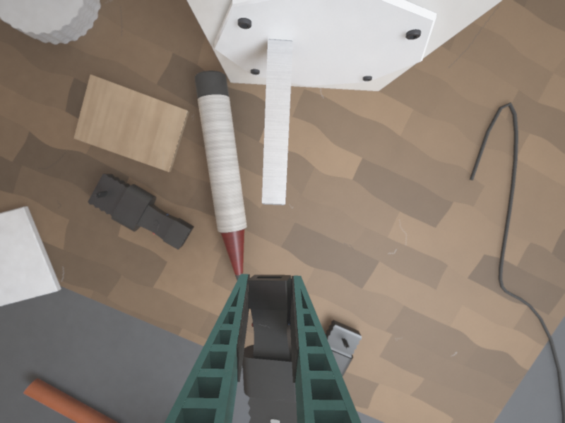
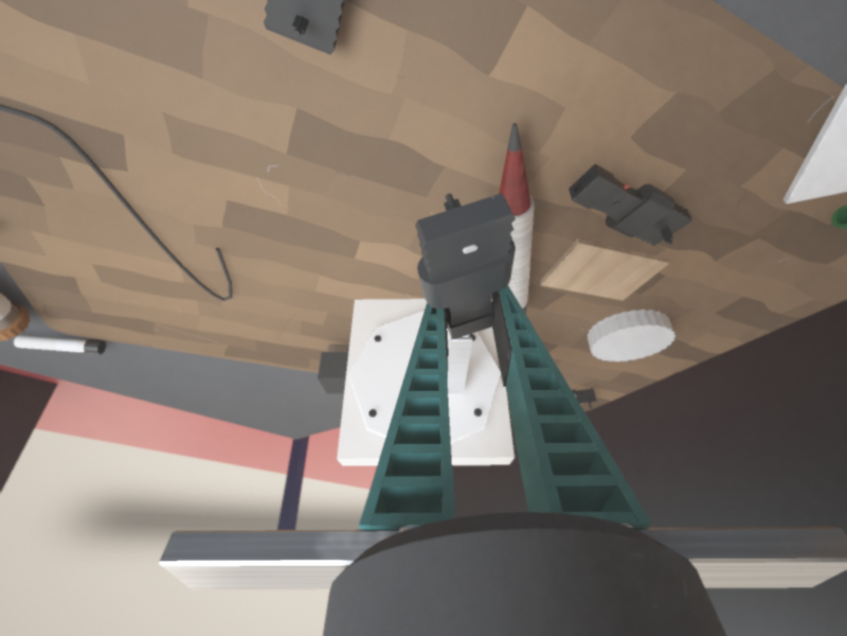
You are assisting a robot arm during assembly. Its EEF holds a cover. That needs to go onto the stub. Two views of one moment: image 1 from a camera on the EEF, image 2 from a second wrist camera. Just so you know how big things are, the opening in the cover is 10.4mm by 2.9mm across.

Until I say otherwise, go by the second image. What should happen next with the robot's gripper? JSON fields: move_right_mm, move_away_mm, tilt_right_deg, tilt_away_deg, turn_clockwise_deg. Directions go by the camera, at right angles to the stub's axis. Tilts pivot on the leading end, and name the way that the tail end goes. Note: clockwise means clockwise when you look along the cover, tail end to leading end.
{"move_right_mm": -2.1, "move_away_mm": 8.7, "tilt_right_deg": 4, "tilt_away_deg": 9, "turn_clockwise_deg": 16}

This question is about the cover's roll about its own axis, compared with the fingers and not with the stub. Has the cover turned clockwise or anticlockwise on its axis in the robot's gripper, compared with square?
anticlockwise

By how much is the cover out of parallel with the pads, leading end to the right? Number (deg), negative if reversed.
5.8
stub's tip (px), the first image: [273, 204]
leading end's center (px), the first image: [269, 277]
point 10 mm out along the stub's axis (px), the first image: [272, 227]
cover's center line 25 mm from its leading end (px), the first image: [273, 339]
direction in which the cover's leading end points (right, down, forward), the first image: [-0.06, -1.00, 0.00]
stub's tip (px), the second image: [461, 338]
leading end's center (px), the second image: [469, 323]
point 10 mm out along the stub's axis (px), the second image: [463, 327]
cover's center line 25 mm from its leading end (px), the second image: [467, 292]
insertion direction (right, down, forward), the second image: [0.01, 0.55, 0.84]
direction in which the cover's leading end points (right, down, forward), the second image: [0.11, 0.42, 0.90]
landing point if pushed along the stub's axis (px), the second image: [463, 357]
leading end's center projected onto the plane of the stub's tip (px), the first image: [272, 207]
